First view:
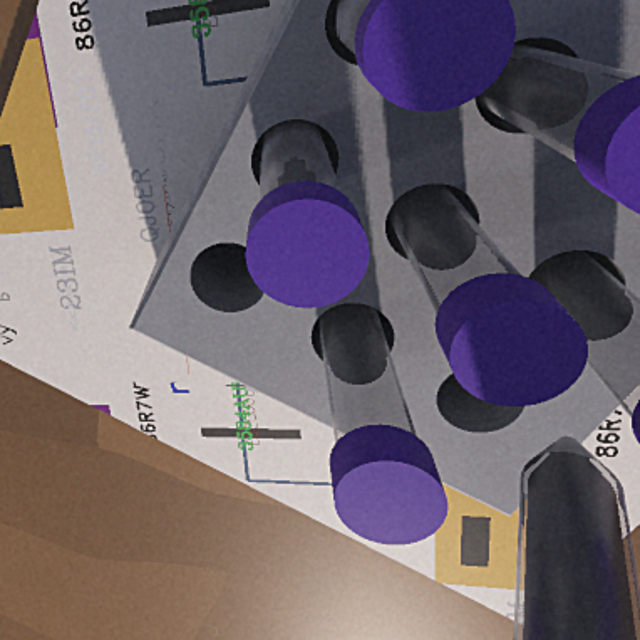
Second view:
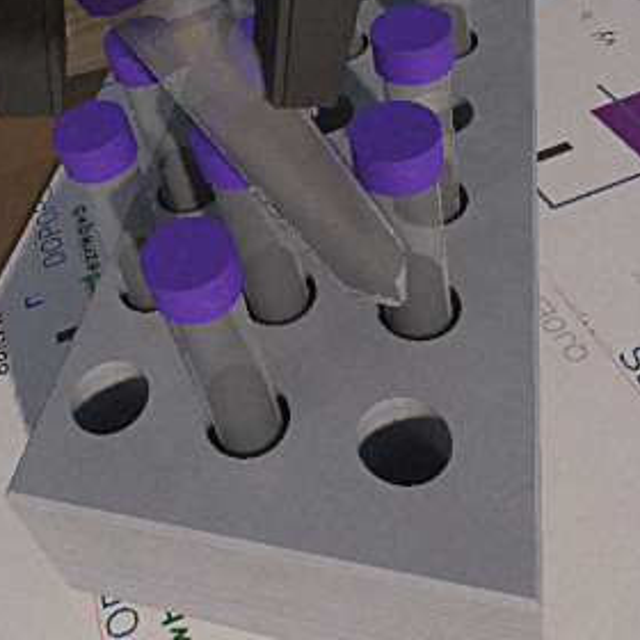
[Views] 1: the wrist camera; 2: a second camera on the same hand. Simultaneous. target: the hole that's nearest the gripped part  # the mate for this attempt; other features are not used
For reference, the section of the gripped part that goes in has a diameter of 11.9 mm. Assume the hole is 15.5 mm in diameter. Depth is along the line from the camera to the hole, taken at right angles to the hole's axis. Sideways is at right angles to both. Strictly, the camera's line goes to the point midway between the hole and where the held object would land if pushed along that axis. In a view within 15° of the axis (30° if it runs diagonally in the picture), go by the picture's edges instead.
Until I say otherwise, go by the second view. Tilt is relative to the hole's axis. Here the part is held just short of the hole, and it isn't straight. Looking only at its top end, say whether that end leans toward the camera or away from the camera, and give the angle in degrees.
Toward the camera, 4°

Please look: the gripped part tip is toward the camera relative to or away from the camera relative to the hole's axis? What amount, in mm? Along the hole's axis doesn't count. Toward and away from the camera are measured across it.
Away, 9.9 mm

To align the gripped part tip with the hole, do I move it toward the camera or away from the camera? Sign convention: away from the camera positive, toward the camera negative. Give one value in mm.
-9.9

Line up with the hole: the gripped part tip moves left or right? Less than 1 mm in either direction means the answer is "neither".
Left

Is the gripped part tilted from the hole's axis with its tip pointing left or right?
Right

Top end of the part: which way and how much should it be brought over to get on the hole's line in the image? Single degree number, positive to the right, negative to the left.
18°
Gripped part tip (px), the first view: (568, 444)
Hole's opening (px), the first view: (480, 399)
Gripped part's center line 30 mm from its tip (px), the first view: (576, 592)
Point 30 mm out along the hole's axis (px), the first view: (538, 516)
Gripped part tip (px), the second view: (396, 298)
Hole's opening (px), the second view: (403, 440)
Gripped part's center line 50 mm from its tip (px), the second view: (235, 96)
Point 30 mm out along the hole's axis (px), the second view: (383, 330)
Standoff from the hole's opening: 24.1 mm
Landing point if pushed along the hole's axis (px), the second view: (410, 384)
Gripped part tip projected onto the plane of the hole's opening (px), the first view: (514, 360)

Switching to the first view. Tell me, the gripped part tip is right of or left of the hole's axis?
Right

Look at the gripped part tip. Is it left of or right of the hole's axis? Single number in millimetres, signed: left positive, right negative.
-8.7
